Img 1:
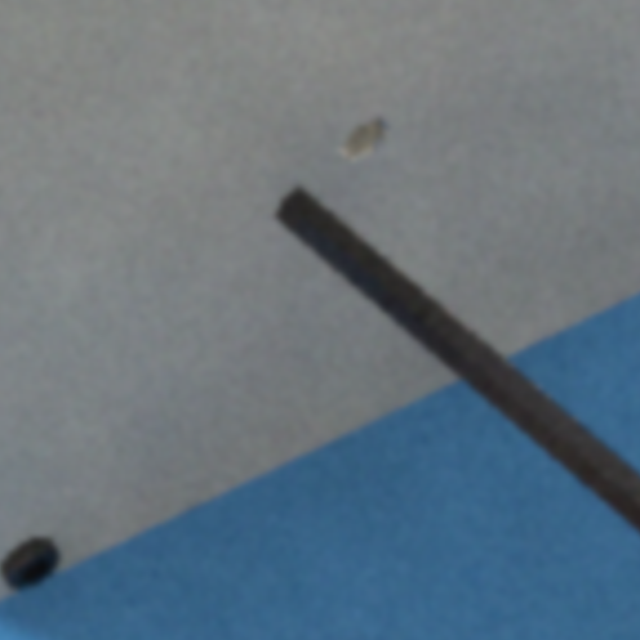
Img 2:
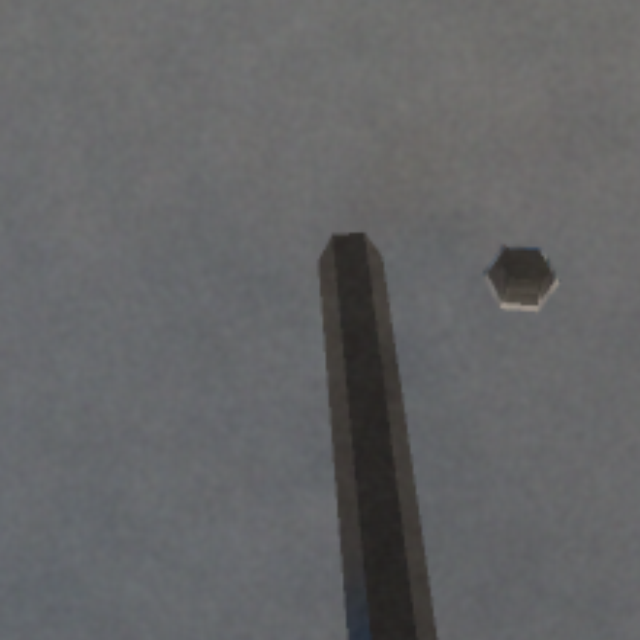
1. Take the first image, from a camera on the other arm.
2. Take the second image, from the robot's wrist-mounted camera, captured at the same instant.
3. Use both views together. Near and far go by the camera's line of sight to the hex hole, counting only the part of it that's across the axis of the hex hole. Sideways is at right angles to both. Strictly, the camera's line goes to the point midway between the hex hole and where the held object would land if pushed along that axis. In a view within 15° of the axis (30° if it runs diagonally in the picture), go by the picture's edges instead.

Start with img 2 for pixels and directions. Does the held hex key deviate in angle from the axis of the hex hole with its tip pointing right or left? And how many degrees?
left, 11°

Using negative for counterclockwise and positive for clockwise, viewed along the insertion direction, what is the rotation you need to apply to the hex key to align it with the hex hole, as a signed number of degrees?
+5°

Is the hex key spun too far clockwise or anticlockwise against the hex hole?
anticlockwise

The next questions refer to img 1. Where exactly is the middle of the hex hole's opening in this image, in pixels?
[365, 140]

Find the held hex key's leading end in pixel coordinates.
[289, 202]

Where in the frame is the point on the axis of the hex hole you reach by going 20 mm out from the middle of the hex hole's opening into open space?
[495, 300]

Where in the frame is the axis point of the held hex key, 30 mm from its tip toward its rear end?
[549, 425]

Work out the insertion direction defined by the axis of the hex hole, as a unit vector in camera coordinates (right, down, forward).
[-0.48, -0.72, 0.50]

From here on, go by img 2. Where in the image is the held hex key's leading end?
[350, 257]

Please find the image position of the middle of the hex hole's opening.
[520, 278]

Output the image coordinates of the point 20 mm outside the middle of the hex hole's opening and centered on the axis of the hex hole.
[485, 405]

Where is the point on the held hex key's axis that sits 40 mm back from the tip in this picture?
[383, 560]

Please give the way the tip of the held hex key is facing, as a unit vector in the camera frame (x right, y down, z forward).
[-0.20, -0.41, 0.89]

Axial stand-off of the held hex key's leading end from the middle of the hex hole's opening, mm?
4.0 mm

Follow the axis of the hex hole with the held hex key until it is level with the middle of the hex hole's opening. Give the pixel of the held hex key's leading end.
[360, 235]

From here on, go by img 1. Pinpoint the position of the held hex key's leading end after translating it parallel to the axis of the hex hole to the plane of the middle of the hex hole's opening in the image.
[264, 171]

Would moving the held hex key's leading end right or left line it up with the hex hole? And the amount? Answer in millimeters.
right, 8.3 mm

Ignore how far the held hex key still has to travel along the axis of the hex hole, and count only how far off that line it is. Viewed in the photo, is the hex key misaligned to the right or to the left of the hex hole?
Left
